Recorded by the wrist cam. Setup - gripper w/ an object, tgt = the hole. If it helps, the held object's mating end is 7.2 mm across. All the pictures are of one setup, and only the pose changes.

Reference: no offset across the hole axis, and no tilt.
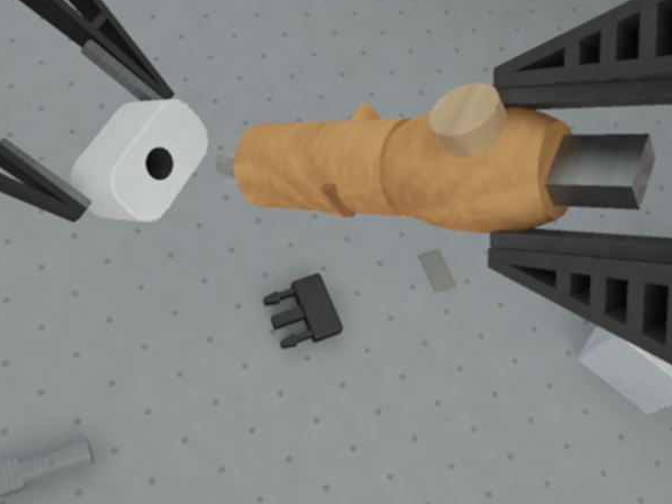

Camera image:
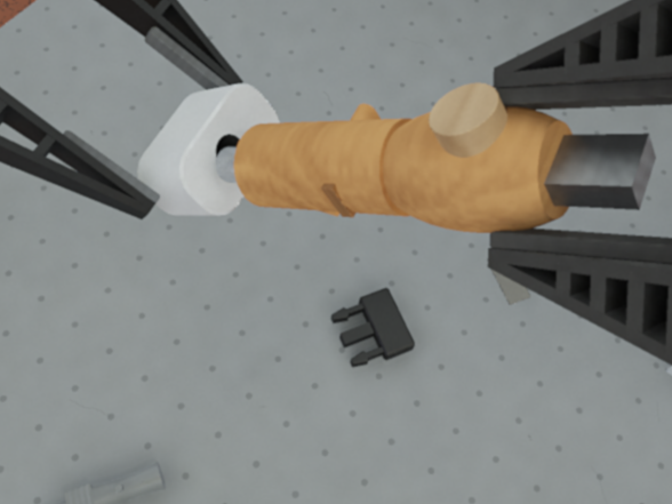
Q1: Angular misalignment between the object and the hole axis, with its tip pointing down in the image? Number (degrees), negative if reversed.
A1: -3.5
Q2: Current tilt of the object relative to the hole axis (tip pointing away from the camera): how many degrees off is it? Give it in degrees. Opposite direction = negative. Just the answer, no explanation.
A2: -4.0
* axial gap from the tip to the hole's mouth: 1.6 mm

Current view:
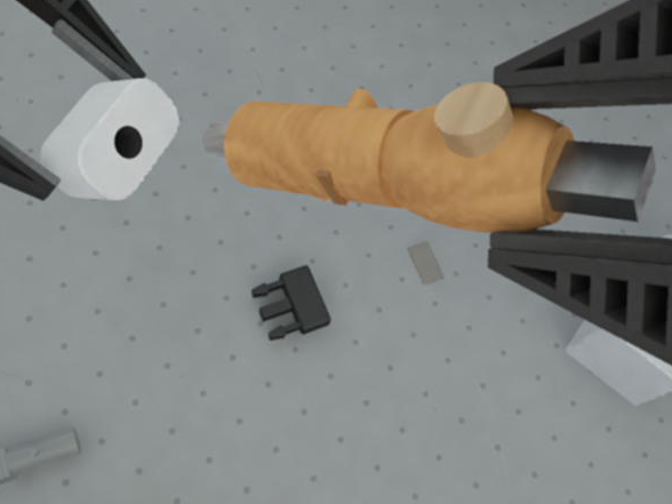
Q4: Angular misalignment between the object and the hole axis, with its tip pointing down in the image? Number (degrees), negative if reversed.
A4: -4.7
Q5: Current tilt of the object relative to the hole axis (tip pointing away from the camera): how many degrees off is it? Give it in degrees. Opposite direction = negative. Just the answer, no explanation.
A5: -3.0
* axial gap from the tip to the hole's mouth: 29.6 mm

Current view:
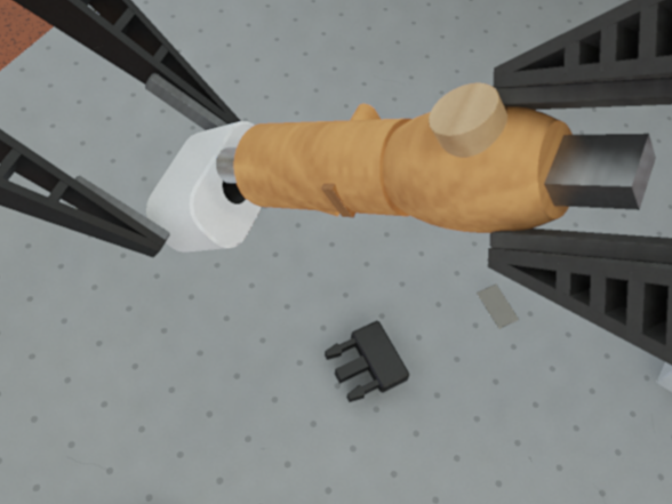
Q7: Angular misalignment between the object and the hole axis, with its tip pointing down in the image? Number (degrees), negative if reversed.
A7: -8.4
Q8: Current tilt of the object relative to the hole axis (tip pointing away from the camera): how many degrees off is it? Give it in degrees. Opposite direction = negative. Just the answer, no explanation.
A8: -0.9
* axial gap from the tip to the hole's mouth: 6.0 mm

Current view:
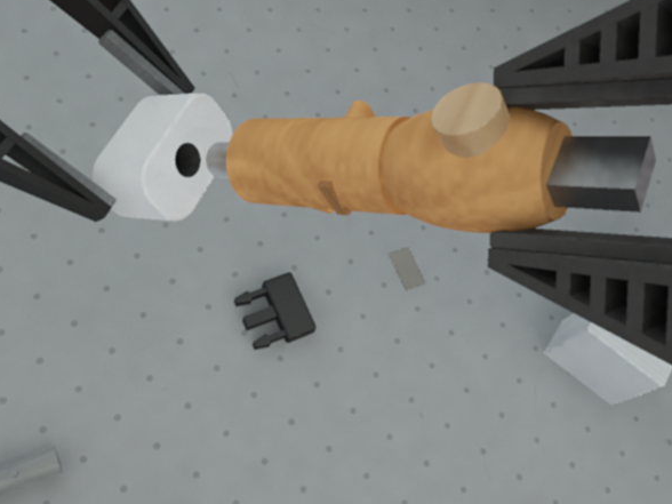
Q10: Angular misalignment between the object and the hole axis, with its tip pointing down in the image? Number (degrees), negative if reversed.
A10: -0.8
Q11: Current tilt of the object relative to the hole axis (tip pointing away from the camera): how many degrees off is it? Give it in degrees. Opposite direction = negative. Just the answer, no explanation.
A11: 2.6
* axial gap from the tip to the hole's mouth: 12.5 mm

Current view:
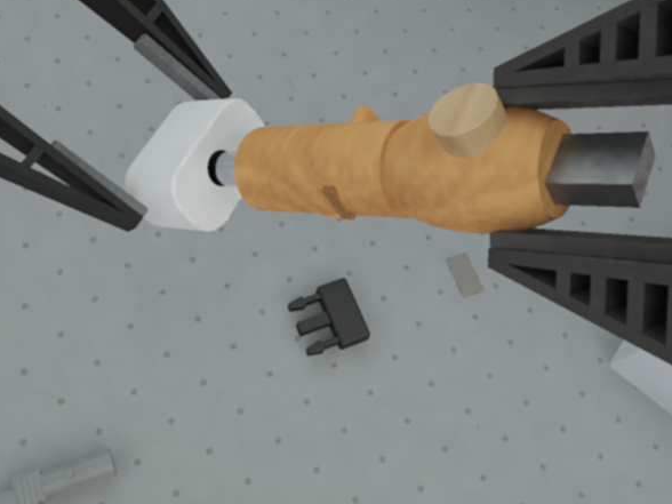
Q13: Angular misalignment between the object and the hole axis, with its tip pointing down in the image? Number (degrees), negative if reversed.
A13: 0.8
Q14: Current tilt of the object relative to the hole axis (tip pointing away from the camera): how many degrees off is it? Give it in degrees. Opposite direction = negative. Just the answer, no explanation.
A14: 0.0
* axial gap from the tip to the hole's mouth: 2.3 mm
